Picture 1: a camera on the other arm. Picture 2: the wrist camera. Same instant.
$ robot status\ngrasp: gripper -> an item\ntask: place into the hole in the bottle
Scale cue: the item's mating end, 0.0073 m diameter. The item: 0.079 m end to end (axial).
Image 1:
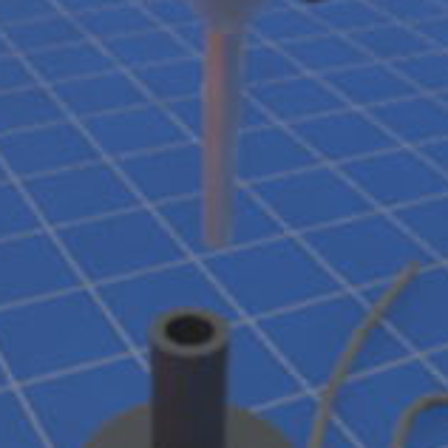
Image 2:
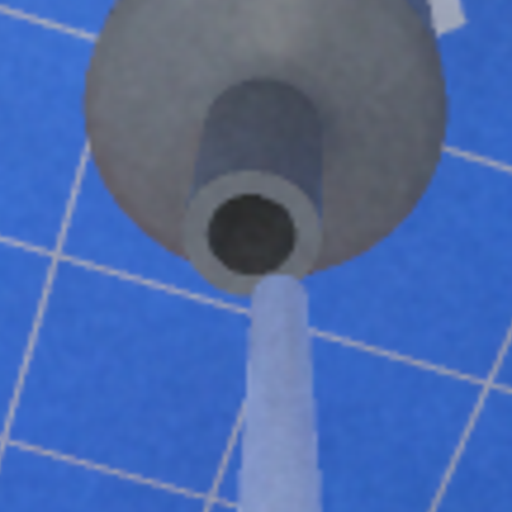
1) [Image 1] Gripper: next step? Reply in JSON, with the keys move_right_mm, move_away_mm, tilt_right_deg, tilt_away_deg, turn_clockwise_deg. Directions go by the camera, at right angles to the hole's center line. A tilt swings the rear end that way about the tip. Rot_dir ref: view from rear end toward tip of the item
{"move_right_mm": -5.1, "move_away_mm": 0.6, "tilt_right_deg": 0, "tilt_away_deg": 2, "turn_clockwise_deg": 0}
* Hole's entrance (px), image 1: (189, 330)
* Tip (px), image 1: (217, 240)
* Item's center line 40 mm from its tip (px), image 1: (224, 52)
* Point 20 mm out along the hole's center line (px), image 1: (190, 248)
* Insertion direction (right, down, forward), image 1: [-0.05, 0.85, 0.53]
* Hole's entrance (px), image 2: (251, 235)
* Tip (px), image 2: (279, 298)
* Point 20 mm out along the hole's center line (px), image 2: (242, 314)
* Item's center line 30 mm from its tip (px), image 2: (279, 463)
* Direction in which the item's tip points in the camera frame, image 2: [0.00, -0.46, 0.89]
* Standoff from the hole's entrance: 22.3 mm
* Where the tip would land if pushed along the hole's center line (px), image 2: (285, 211)
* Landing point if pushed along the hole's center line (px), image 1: (214, 332)
